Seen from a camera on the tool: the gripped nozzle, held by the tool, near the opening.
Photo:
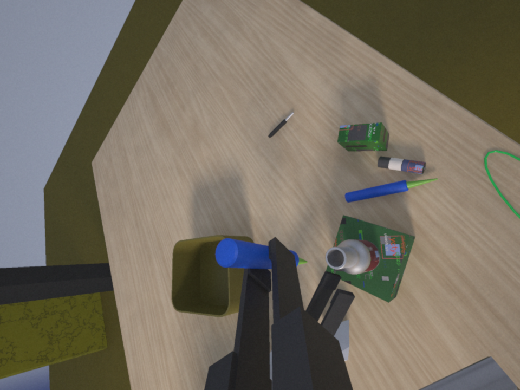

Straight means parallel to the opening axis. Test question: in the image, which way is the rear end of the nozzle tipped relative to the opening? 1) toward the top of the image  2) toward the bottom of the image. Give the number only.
1

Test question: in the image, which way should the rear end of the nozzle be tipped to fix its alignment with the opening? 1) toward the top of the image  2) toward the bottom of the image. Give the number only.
2

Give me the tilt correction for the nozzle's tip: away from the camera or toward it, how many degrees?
Toward the camera, 7.1°

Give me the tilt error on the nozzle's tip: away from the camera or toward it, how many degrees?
Away from the camera, 7.1°

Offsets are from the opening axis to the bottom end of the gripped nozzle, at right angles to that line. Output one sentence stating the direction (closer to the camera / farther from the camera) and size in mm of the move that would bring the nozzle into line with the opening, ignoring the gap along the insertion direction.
Move it 11.0 mm closer to the camera.

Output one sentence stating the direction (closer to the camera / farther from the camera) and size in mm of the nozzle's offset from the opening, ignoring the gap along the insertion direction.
The nozzle is 11.0 mm farther from the camera.

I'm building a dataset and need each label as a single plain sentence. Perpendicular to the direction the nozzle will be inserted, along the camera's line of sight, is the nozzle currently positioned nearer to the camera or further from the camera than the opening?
It is positioned further from the camera.
